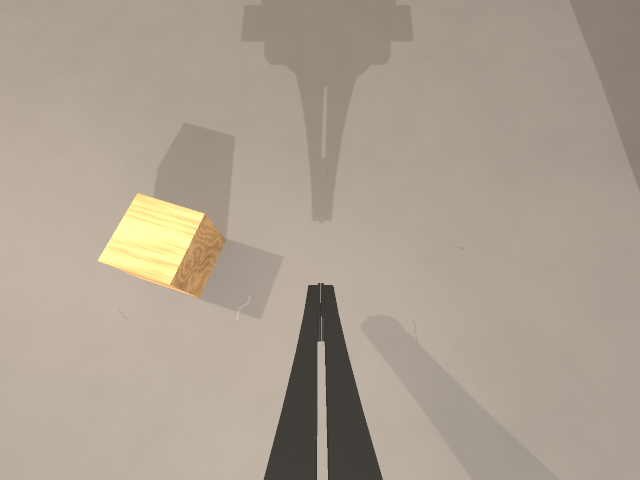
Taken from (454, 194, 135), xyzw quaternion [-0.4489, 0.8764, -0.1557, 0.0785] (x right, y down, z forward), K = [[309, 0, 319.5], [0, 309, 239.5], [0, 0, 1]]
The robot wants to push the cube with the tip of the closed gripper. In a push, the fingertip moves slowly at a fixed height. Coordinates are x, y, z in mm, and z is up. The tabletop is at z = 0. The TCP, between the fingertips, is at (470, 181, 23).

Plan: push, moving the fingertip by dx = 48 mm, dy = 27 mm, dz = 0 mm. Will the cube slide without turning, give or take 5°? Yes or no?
No
